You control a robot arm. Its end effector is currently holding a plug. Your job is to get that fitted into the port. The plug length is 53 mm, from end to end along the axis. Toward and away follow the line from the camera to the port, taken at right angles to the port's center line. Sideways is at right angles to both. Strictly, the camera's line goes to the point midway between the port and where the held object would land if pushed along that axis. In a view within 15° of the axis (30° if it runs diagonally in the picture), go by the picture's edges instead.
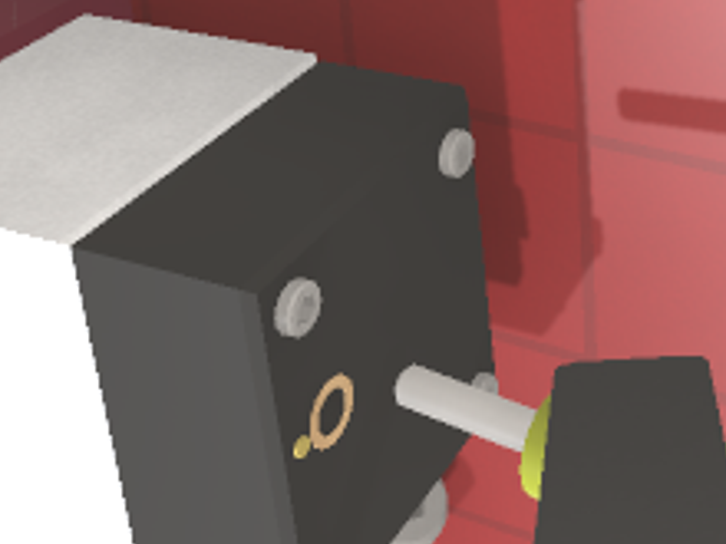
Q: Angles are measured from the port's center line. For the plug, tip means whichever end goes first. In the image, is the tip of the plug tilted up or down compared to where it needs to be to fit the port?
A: up
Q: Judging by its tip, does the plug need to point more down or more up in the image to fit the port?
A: down
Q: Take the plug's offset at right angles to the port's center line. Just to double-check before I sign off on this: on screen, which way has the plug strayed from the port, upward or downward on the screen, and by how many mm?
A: Upward, 4 mm
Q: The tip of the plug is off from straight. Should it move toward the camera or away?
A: toward
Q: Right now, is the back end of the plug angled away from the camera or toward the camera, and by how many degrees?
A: Toward the camera, 5 degrees
